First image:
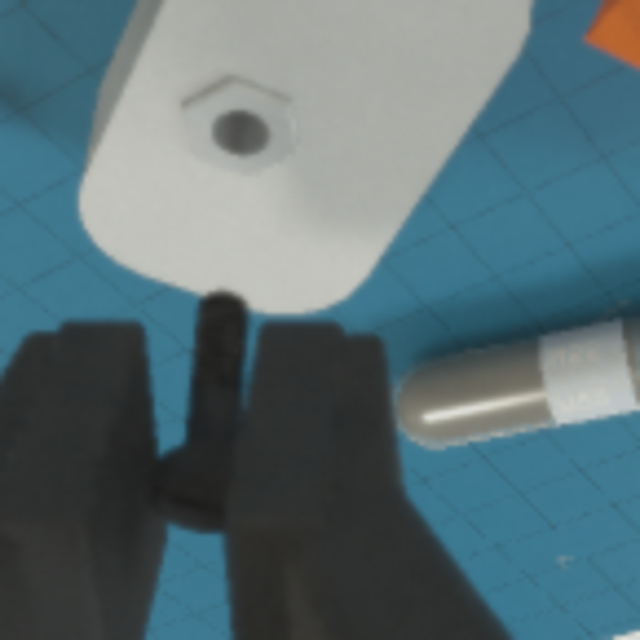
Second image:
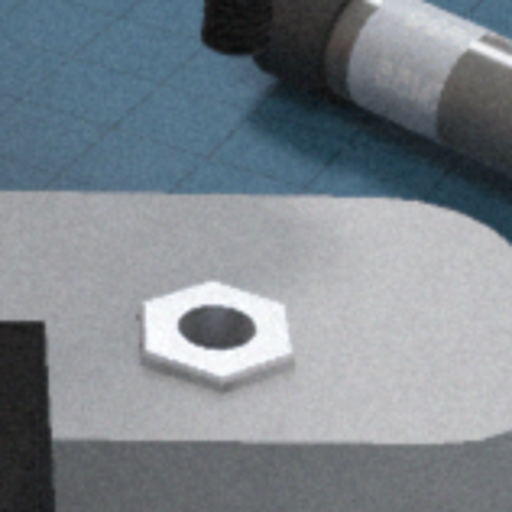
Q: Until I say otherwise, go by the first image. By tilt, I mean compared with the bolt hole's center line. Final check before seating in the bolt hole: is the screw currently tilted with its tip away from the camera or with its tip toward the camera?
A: It is tilted with its tip 2.1° toward the camera.
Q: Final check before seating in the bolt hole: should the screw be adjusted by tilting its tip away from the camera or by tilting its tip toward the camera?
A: It should be adjusted by tilting its tip 2.1° away from the camera.
